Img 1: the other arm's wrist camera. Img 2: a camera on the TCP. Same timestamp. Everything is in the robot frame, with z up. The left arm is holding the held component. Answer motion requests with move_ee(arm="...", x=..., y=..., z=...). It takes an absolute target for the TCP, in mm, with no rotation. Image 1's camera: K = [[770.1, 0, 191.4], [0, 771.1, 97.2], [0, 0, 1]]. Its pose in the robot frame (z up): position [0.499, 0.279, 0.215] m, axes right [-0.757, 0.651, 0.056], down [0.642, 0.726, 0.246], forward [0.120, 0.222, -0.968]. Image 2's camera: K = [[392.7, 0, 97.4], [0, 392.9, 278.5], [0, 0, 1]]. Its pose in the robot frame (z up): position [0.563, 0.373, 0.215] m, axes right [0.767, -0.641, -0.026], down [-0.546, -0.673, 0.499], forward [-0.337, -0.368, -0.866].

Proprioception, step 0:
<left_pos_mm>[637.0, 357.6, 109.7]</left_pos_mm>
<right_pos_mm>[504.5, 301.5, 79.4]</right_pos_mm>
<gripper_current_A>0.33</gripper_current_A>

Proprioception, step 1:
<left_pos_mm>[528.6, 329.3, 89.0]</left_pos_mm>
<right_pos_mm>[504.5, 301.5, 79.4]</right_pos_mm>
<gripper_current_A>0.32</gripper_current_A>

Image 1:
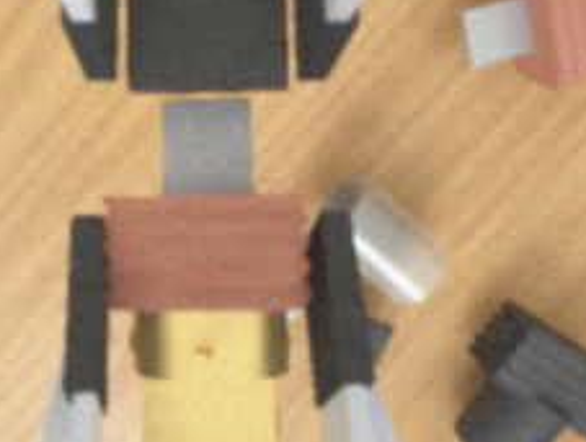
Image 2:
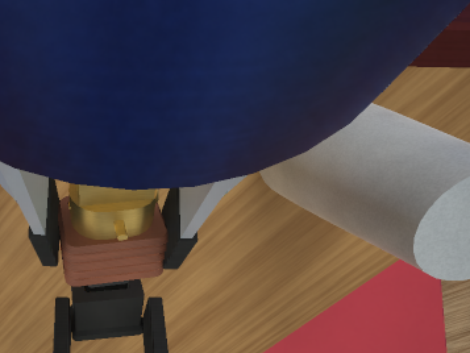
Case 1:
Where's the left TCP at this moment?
[528.6, 329.3, 89.0]
